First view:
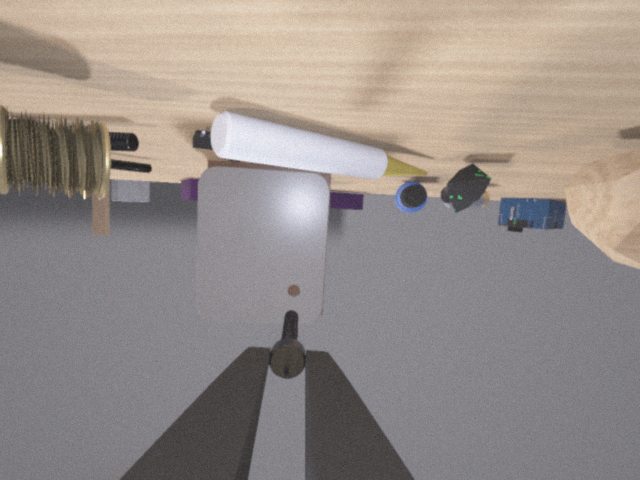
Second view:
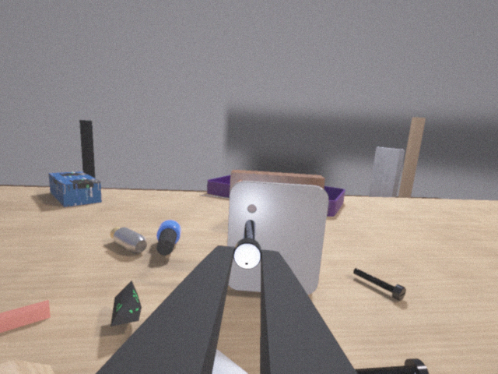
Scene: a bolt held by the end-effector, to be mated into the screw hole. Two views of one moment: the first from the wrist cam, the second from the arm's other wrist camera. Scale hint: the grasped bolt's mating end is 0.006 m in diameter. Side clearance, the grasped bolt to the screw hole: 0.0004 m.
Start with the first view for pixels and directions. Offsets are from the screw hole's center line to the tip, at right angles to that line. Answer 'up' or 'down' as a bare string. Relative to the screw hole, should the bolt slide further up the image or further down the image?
up
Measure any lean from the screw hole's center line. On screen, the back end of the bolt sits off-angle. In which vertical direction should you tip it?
Up
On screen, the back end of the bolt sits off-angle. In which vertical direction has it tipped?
Down
